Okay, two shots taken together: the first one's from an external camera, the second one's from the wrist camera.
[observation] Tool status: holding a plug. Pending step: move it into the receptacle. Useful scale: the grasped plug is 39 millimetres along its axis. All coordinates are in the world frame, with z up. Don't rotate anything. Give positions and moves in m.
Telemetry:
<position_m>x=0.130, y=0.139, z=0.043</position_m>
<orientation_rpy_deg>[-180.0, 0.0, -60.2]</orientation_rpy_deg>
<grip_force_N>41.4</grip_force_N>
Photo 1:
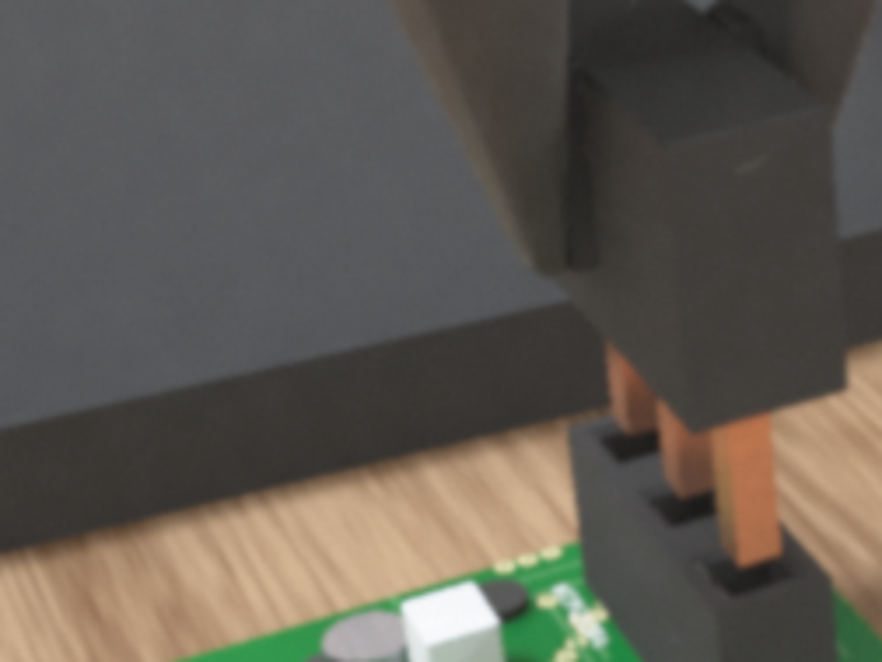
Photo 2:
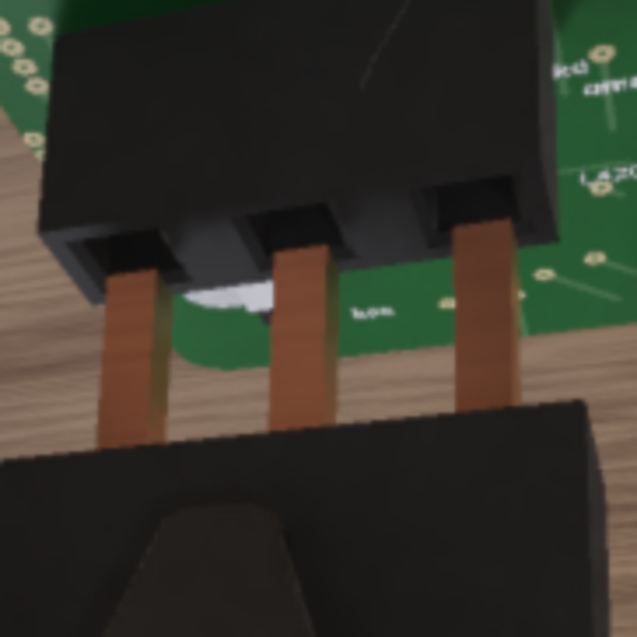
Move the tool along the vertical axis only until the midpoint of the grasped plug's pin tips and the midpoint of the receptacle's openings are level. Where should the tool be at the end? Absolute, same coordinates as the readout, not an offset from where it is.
x=0.130, y=0.139, z=0.041
